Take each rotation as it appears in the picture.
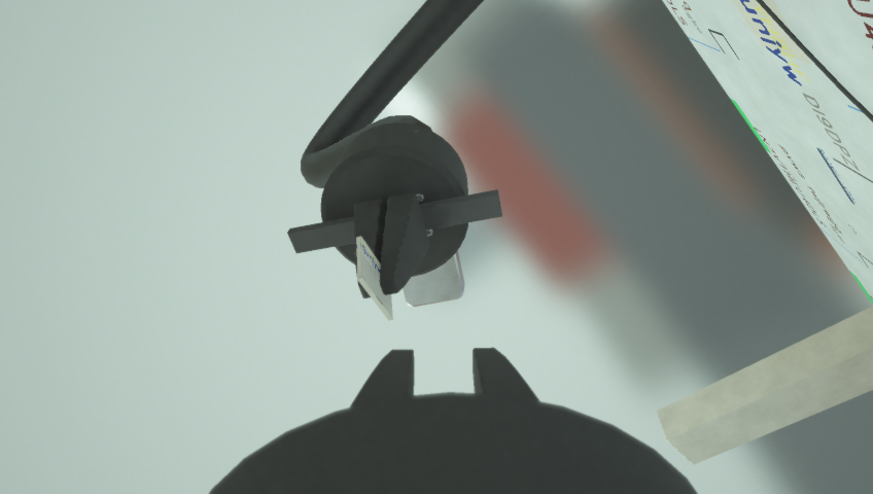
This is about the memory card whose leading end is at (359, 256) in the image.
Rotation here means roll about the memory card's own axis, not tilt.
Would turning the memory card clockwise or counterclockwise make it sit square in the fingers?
clockwise
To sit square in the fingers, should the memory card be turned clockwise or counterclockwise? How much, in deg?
clockwise, 6°
